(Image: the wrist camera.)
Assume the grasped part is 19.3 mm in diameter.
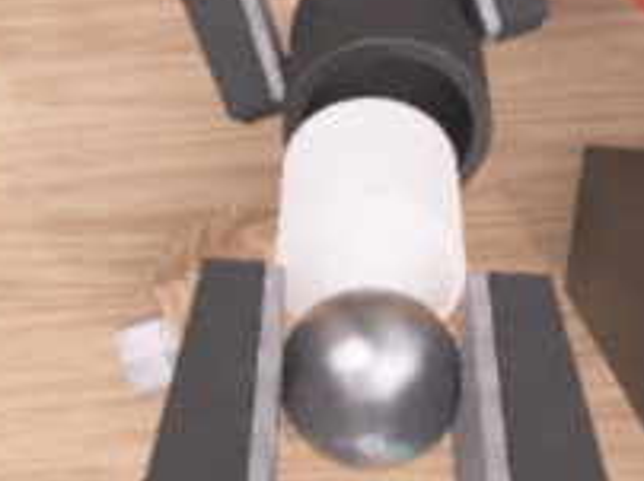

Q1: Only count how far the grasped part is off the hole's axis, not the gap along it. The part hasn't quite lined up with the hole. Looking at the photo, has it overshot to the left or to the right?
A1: It has overshot to the left.
